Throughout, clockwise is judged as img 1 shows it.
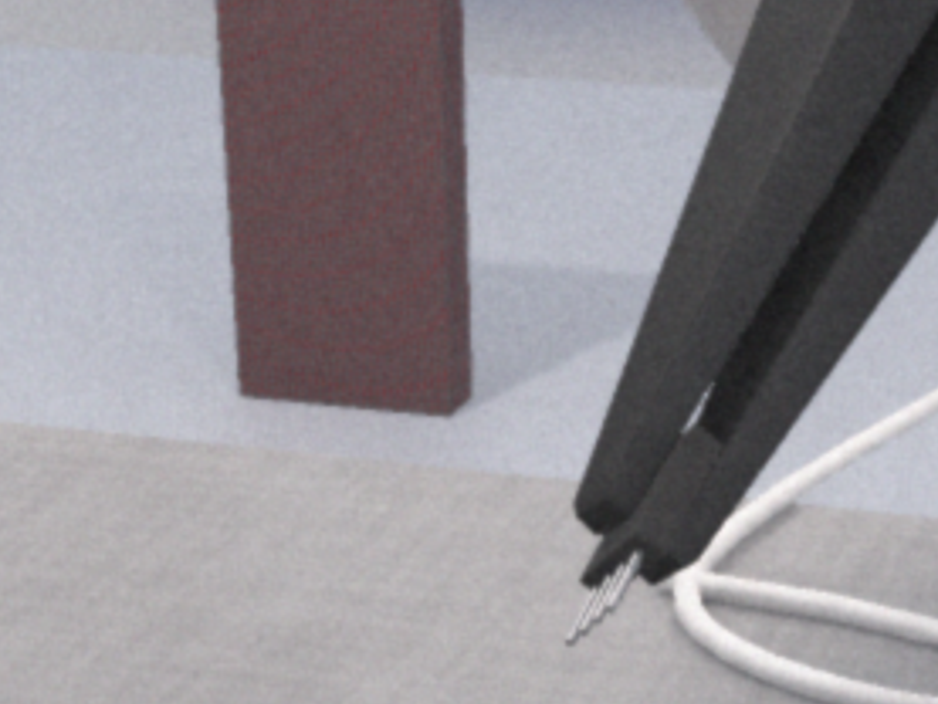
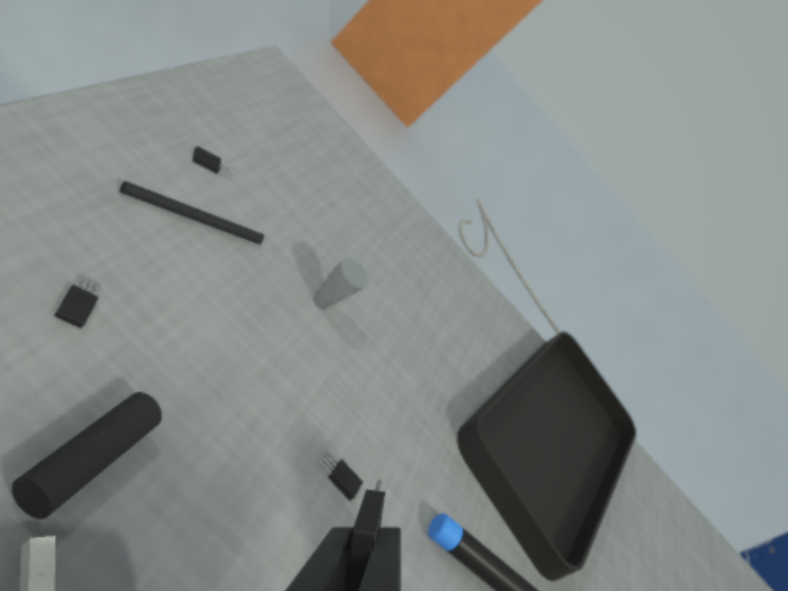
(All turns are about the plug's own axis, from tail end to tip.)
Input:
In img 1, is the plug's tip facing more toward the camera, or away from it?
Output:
toward
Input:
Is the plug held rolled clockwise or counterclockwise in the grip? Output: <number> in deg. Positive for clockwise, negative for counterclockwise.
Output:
-8
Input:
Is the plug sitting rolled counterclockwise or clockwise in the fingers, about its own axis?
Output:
counterclockwise
